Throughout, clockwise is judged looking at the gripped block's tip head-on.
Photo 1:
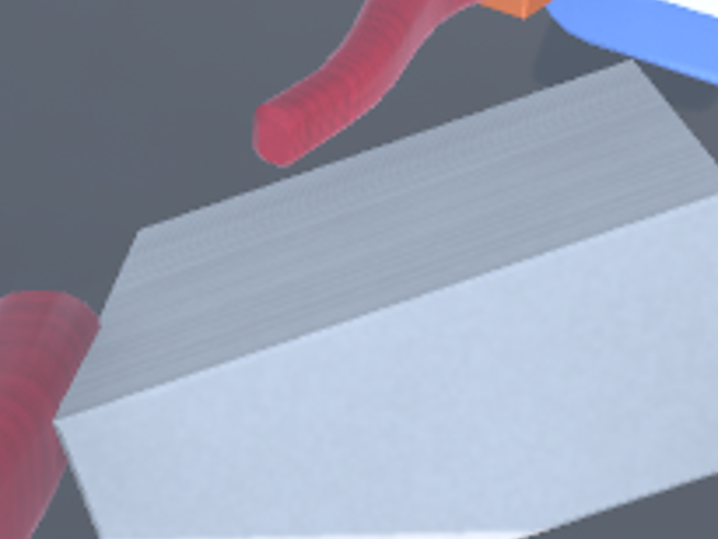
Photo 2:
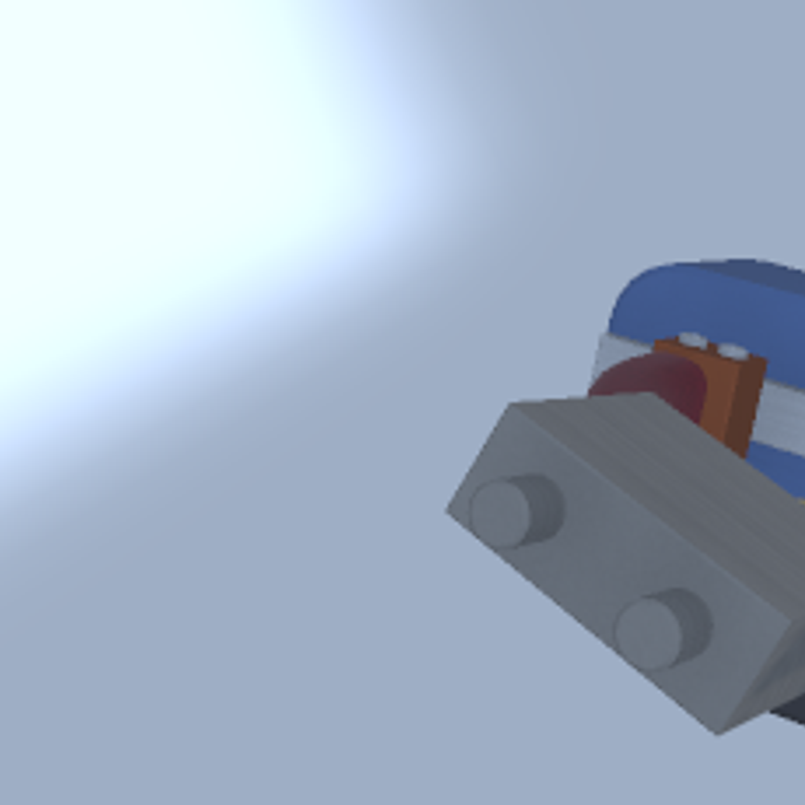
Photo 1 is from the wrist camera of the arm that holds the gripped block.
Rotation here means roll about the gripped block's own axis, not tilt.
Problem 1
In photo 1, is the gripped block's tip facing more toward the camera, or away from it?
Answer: away
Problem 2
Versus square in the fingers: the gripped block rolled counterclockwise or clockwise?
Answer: clockwise
